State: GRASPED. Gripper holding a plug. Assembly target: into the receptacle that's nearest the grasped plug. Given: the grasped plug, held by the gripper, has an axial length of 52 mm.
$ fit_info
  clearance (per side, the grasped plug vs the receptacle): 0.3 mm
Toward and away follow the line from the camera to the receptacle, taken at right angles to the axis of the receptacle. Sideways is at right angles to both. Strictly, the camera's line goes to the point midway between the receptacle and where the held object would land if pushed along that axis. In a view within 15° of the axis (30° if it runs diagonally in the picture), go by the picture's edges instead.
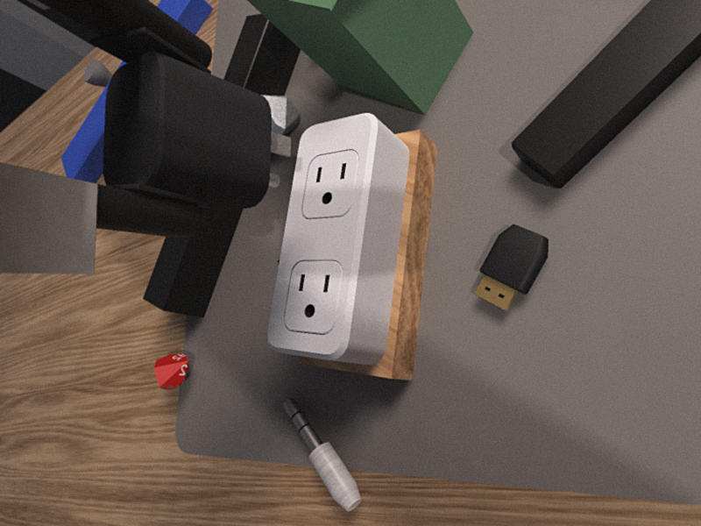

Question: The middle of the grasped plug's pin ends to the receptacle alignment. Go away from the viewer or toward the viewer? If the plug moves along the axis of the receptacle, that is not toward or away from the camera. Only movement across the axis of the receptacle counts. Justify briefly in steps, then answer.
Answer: Tip at [276, 164], receptacle at [329, 184]
Gap along the axis ≈ 31.5 mm
Pushed straight in, it lands at [330, 195]
Its miss has a component of 7.2 px toward the viewer
Scale that way ≈ 1.76 px/mm
Offset = 7.2 / 1.76 = 4.1 mm
Answer: Away
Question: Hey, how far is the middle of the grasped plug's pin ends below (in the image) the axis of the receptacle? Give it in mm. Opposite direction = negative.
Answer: 3.6
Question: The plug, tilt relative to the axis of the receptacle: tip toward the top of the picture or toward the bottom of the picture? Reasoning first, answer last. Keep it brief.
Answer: Tip at [276, 164]
50 mm back along its center line: [138, 127]
If it were straight, that would be at [147, 89]
The difference has a component of 36.5 px toward the bottom of the picture
At about 3.74 px/mm, that's 36.5 / 3.74 = 9.8 mm
Its tail end leans asin(9.8 / 50) = 11° that way, so its tip points toward the top of the picture
Answer: Up
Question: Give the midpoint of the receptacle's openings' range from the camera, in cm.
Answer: 19.3 cm
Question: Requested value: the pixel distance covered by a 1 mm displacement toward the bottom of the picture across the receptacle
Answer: 2.5
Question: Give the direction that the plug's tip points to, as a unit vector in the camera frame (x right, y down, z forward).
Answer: [0.62, 0.04, 0.78]
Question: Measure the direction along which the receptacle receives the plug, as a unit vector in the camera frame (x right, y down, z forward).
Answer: [0.57, 0.23, 0.79]
